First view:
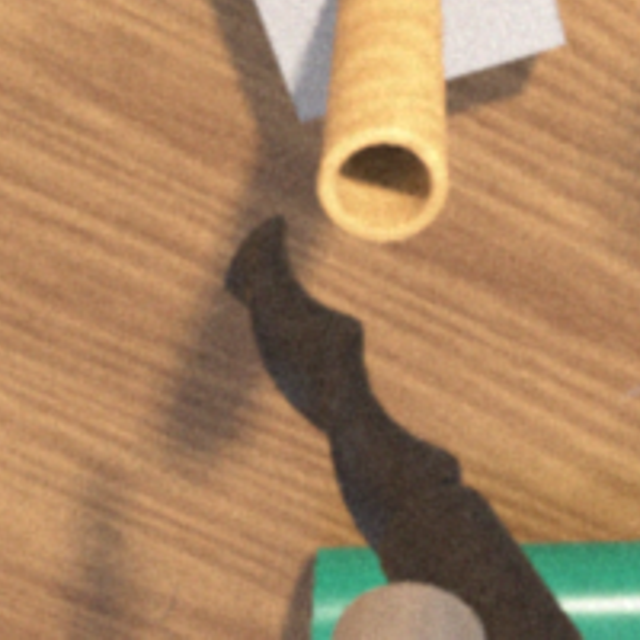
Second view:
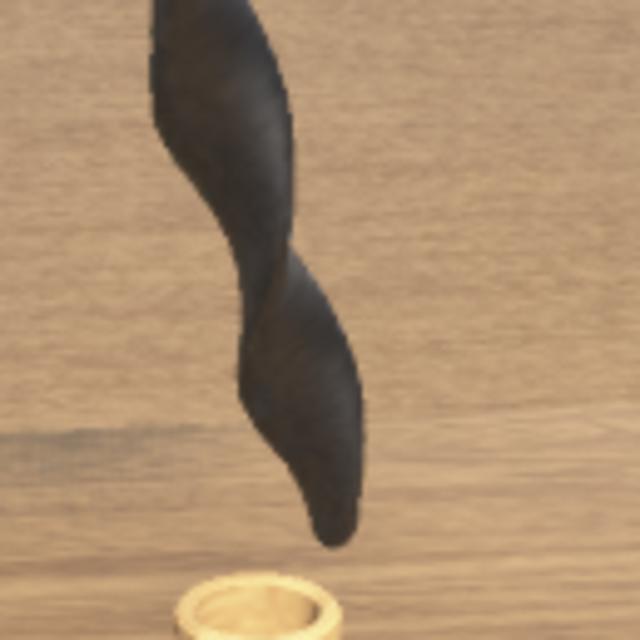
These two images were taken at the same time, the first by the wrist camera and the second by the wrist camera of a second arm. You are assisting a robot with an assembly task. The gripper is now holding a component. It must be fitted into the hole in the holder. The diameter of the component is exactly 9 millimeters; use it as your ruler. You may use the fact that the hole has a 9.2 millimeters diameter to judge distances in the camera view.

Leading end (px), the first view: [256, 254]
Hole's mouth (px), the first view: [382, 187]
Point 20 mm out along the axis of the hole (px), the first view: [378, 298]
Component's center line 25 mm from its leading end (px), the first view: [338, 384]
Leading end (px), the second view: [334, 512]
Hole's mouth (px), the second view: [257, 606]
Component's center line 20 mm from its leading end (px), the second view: [272, 292]
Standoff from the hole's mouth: 2 mm
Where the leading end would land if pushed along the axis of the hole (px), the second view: [333, 541]
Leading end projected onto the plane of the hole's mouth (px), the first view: [258, 242]
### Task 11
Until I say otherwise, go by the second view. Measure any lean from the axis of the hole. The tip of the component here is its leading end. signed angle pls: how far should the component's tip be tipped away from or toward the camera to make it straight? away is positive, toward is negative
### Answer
-15°
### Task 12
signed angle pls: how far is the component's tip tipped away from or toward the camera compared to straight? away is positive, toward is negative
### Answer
+15°
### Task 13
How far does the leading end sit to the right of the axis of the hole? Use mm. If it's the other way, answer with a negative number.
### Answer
6
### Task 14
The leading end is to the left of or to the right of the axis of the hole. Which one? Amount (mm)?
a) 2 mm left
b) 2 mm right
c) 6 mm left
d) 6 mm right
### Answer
d
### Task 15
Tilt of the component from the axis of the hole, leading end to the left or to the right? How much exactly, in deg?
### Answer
14° right
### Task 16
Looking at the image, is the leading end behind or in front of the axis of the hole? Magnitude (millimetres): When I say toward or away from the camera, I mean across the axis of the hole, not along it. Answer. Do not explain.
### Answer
12 mm behind
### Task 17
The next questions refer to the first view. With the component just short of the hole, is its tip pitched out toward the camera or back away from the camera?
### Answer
Back away from the camera
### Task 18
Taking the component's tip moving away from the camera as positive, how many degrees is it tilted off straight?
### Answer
5°
